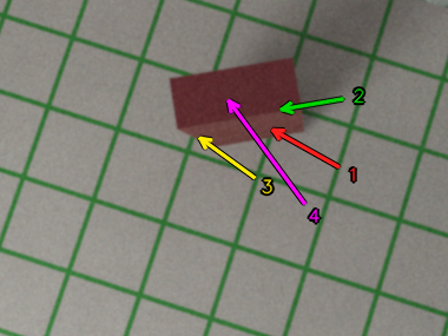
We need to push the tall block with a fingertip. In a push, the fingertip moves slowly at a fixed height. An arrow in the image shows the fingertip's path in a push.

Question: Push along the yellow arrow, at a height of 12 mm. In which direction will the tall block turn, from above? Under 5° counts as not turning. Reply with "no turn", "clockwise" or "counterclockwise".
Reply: clockwise
